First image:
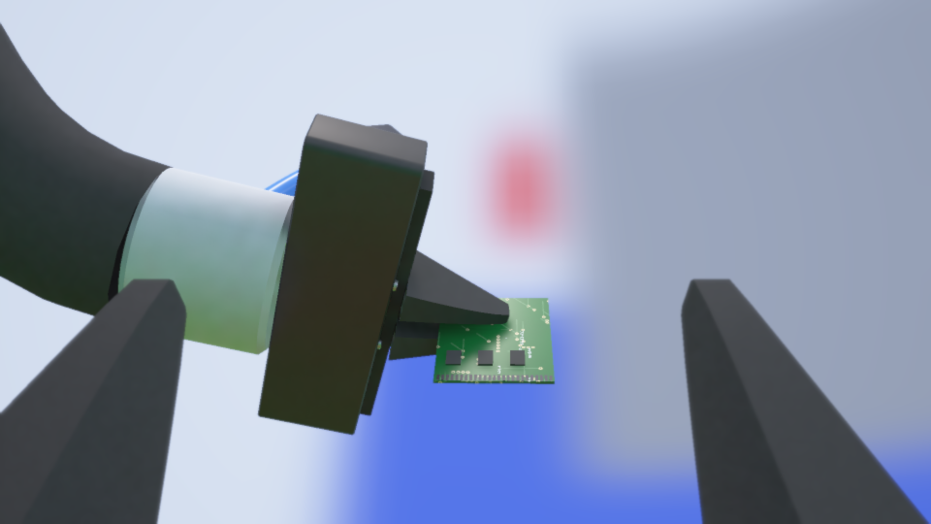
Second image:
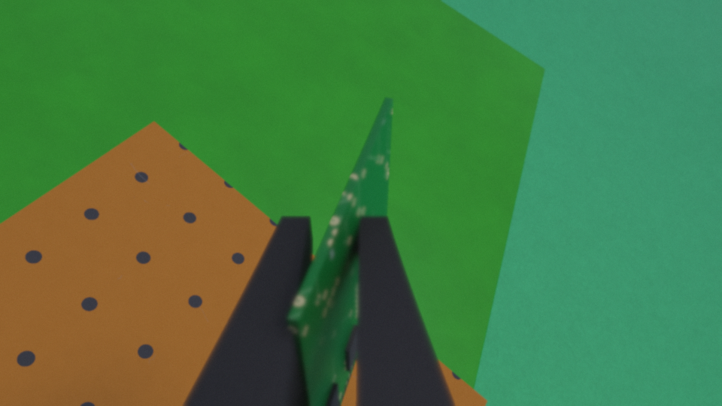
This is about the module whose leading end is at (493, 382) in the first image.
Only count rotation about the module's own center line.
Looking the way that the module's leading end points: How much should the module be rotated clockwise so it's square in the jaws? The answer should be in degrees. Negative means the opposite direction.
-16.6
